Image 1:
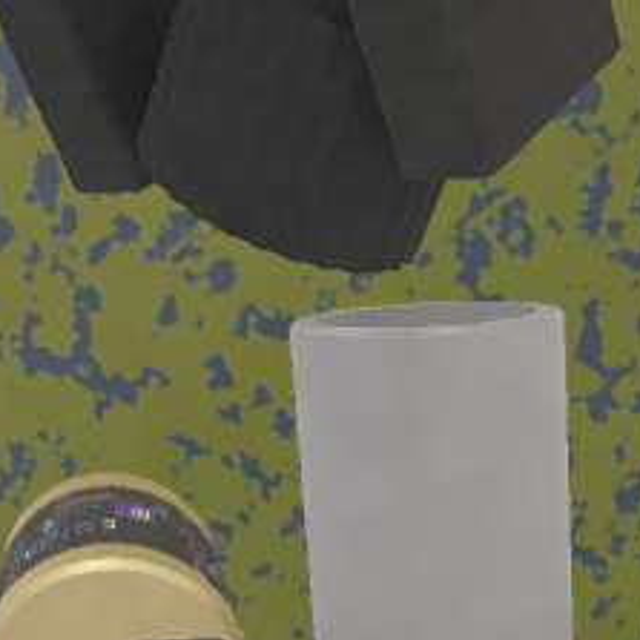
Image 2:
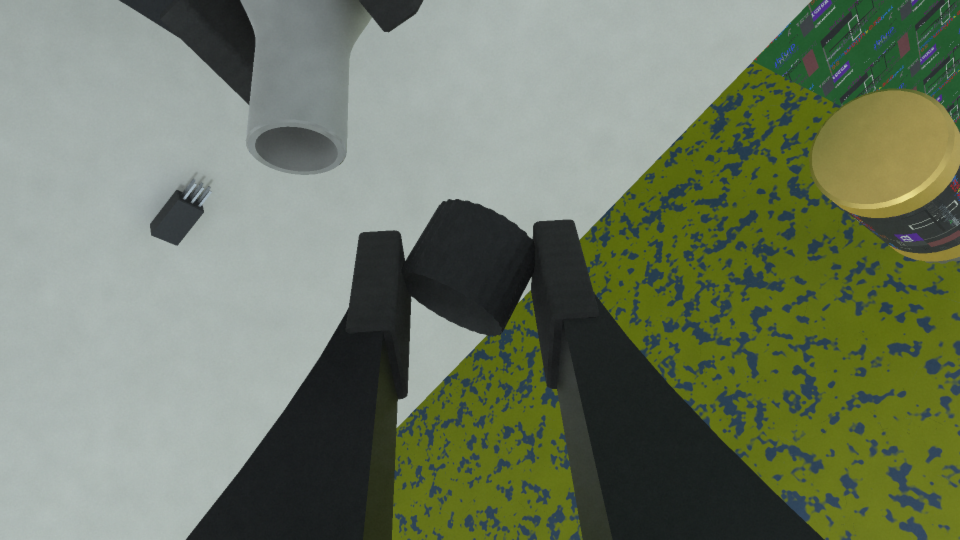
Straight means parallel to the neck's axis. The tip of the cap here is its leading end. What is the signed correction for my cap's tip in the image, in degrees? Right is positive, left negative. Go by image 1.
23°

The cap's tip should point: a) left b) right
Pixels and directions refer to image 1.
b

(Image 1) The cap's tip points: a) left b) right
a

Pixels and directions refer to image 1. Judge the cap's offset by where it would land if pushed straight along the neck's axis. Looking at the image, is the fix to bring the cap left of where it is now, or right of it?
The fix is to bring it right.

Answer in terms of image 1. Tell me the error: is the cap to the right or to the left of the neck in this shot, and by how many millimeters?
To the left, 8 millimeters

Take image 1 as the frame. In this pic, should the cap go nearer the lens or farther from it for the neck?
Nearer

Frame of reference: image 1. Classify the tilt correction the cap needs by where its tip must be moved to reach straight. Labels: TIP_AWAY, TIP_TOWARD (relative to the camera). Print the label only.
TIP_TOWARD
